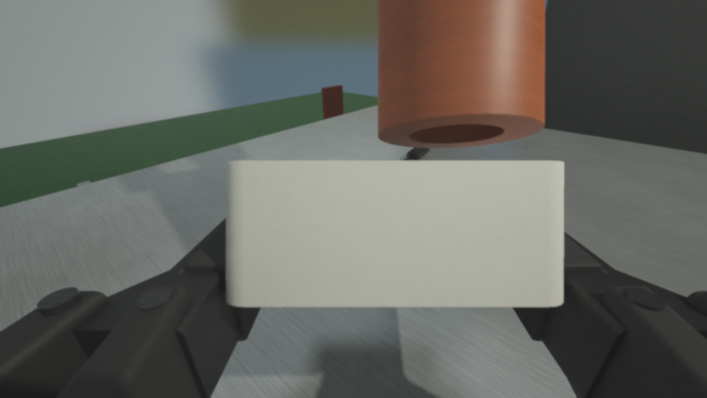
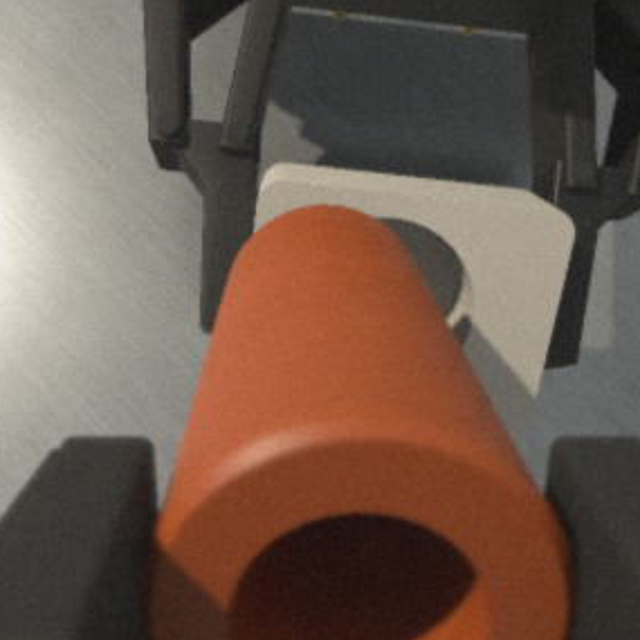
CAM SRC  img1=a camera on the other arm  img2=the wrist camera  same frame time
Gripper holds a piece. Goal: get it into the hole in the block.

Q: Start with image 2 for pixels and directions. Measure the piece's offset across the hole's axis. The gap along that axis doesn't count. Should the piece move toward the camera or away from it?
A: away
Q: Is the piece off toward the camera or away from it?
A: toward
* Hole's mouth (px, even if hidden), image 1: (402, 171)
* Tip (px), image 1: (453, 135)
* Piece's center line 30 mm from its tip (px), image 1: (454, 15)
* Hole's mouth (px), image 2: (380, 312)
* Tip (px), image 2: (323, 304)
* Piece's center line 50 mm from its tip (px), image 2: (334, 403)
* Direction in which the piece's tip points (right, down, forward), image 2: [0.00, -0.40, 0.92]
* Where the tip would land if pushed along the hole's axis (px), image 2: (322, 292)
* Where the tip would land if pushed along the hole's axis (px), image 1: (453, 170)
